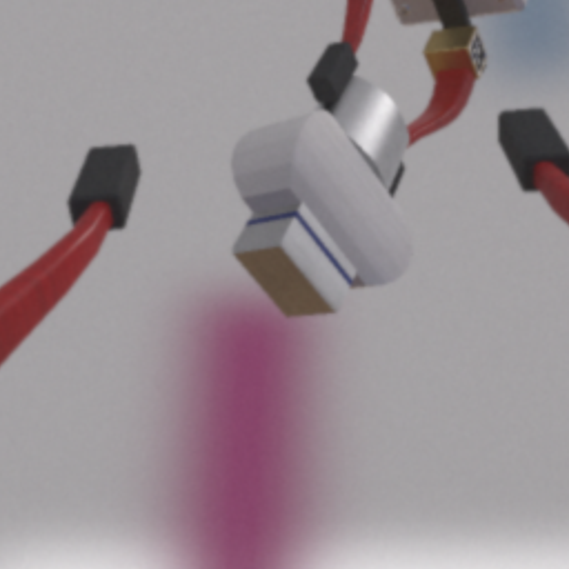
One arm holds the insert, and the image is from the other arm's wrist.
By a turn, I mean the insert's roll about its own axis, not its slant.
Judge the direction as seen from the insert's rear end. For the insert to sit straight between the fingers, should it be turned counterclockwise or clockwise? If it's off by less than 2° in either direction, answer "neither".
counterclockwise
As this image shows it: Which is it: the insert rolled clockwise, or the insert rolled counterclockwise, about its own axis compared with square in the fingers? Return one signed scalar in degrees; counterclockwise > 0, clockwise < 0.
+12
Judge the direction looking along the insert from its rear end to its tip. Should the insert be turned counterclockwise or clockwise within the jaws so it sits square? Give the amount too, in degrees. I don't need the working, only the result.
counterclockwise, 12°
